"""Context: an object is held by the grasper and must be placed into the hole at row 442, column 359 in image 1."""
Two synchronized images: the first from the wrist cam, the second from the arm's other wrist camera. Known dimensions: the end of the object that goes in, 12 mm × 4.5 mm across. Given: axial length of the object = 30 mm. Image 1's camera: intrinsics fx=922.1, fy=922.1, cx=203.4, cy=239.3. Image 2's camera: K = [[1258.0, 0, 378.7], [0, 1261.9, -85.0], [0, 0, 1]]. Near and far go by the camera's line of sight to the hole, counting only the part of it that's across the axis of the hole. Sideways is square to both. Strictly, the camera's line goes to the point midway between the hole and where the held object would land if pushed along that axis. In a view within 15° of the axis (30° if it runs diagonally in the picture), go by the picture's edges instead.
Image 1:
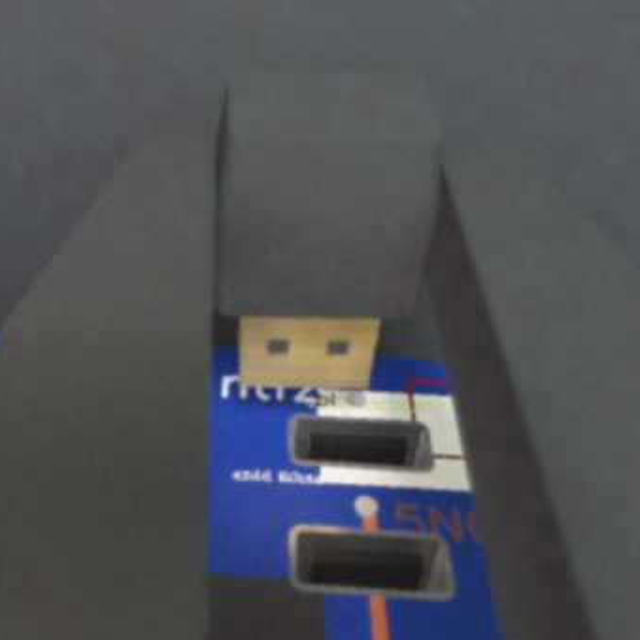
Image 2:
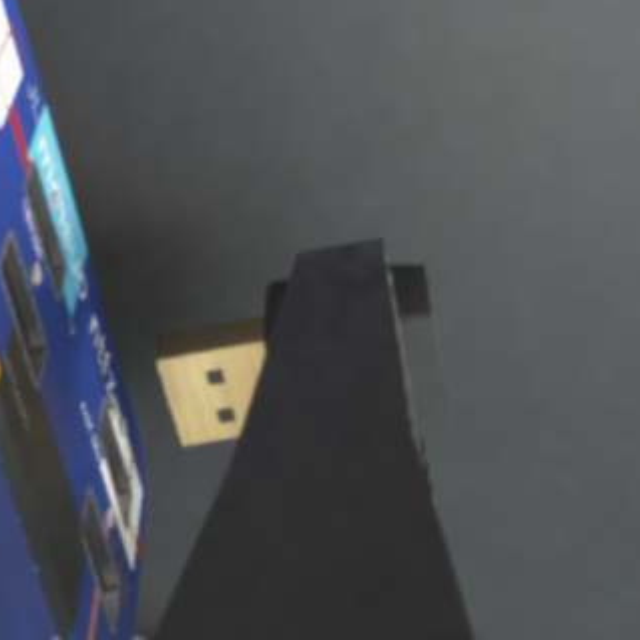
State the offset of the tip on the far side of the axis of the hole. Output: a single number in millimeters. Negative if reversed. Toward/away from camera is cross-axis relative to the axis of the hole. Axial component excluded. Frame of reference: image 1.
1.3
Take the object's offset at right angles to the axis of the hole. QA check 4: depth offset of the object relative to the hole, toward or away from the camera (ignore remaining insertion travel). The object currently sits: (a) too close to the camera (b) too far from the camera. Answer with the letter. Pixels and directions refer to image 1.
b
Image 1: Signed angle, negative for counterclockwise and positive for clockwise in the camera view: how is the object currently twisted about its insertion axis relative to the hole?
-2°
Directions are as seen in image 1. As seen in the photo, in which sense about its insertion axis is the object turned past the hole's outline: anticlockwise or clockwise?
anticlockwise
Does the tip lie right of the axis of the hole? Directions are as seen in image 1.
no
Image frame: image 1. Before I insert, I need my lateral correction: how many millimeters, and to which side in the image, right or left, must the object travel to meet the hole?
6.4 mm, right
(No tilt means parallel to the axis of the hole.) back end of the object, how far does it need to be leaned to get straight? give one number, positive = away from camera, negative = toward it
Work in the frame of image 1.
+3°
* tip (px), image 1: [301, 370]
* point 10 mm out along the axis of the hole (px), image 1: [372, 371]
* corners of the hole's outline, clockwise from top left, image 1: [294, 418], [422, 425], [429, 468], [294, 460]
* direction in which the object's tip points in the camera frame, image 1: [0.00, 0.75, 0.66]
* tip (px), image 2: [170, 390]
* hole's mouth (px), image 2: [115, 463]
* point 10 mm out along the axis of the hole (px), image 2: [206, 445]
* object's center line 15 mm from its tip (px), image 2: [306, 366]
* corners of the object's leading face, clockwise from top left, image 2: [159, 332], [184, 417], [180, 448], [155, 361]
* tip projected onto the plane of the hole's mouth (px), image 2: [104, 403]
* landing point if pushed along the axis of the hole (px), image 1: [296, 421]
